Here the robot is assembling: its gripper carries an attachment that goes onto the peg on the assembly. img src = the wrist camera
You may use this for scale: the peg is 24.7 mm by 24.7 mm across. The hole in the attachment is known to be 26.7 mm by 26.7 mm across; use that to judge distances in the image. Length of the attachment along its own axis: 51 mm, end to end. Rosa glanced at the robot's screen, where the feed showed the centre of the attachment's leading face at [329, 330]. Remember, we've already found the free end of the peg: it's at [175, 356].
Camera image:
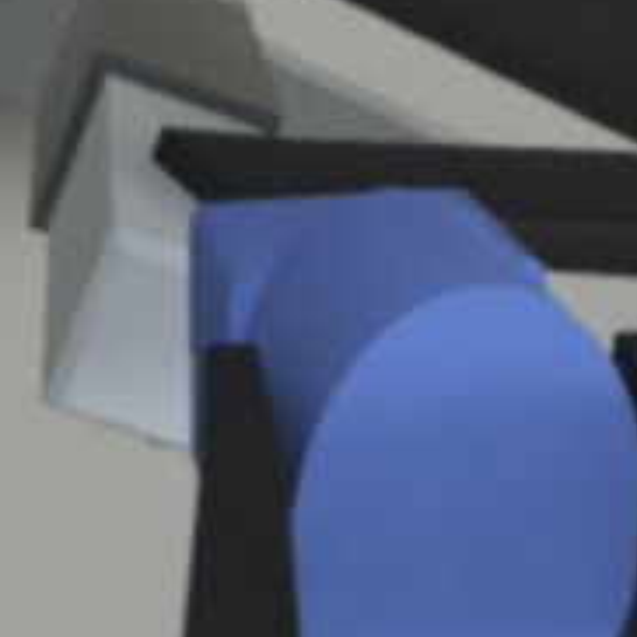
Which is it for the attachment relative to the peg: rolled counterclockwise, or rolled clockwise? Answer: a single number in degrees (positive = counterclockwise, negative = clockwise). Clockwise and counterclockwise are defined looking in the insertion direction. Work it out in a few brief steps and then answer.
Across its leading end, its midline runs from [189, 340] to [467, 321]
Matched to the peg, that would run from [199, 289] to [455, 371]
So it's rolled about 22° counterclockwise
=> 22
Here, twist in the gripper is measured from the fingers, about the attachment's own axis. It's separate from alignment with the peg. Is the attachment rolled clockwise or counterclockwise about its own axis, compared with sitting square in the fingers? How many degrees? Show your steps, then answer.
Across its leading end, its midline runs from [189, 340] to [467, 321]
Square in the fingers, that would run from [189, 340] to [467, 321]
So it's rolled about 0°
=> 0°
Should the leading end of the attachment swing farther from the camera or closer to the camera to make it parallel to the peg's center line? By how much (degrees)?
closer, 1°
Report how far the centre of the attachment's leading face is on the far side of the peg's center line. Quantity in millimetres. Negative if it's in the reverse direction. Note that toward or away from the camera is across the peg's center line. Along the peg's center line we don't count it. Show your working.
Leading end at [329, 330], peg at [175, 356]
Gap along the axis ≈ 14.8 mm
Pushed straight on, it lands at [314, 280]
Its miss has a component of 47.0 px closer to the camera
Scale that way ≈ 7.9 px/mm
Offset = 47.0 / 7.9 = 5.9 mm
=> -5.9
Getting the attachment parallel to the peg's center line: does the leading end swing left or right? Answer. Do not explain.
right
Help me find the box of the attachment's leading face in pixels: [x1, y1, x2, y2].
[188, 186, 473, 470]
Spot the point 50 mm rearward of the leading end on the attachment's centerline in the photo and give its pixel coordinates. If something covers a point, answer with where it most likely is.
[465, 539]
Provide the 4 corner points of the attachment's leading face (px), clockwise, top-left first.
[188, 203], [473, 186], [461, 449], [190, 470]
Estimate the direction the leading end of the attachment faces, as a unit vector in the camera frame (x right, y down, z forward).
[-0.12, -0.36, 0.92]
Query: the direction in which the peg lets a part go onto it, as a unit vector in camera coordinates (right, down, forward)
[-0.01, -0.40, 0.92]
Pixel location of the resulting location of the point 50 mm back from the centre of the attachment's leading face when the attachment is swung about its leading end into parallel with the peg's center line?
[398, 561]
